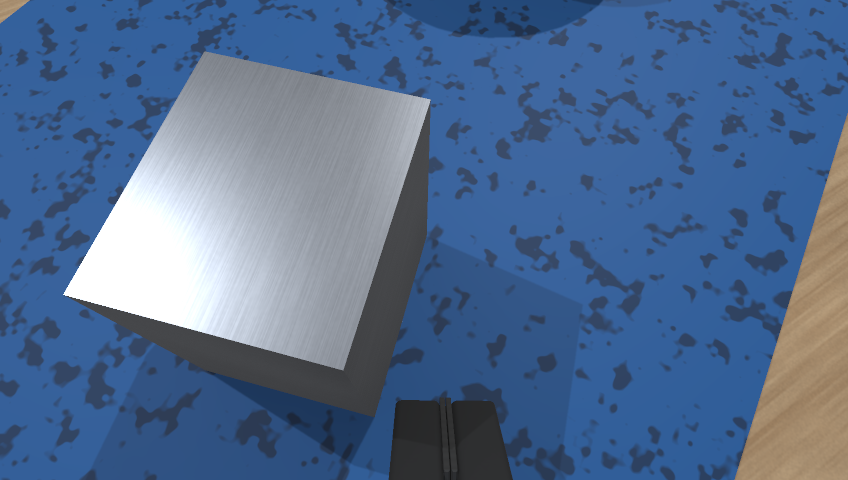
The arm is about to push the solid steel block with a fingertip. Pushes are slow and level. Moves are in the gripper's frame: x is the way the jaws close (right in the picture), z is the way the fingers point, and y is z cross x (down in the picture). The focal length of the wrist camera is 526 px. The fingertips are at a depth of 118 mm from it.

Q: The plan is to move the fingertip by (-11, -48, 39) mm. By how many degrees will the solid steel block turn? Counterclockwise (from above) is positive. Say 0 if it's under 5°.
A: 35
